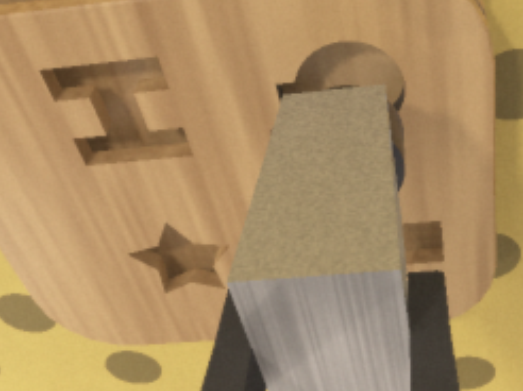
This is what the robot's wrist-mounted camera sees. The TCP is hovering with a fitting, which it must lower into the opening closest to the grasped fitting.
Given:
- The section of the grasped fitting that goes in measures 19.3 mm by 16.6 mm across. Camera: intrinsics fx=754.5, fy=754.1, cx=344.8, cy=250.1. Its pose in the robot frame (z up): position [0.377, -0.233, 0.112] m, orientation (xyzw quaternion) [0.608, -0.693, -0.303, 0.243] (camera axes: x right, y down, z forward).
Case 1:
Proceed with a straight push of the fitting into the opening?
Yes. It's lined up and straight, so slide it straight in.
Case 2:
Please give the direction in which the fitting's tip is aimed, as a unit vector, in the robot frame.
[0.00, 0.00, -1.00]
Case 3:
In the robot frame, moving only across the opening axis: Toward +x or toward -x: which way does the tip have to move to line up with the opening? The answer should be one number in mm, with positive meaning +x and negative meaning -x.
0
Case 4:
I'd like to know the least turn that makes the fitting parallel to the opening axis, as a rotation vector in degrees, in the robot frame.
[0, 0, 0]
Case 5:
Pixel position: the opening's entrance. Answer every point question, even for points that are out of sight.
(349, 90)
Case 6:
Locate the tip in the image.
(347, 130)
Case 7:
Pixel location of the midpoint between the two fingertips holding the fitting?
(338, 290)
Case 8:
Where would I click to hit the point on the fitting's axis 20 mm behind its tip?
(342, 224)
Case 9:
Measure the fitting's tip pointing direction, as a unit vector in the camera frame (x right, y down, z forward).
[0.03, -0.71, 0.70]
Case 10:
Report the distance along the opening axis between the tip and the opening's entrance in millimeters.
11 mm
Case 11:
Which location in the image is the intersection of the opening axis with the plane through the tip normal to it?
(347, 132)
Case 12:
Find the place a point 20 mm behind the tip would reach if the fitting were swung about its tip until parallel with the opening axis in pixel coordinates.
(342, 224)
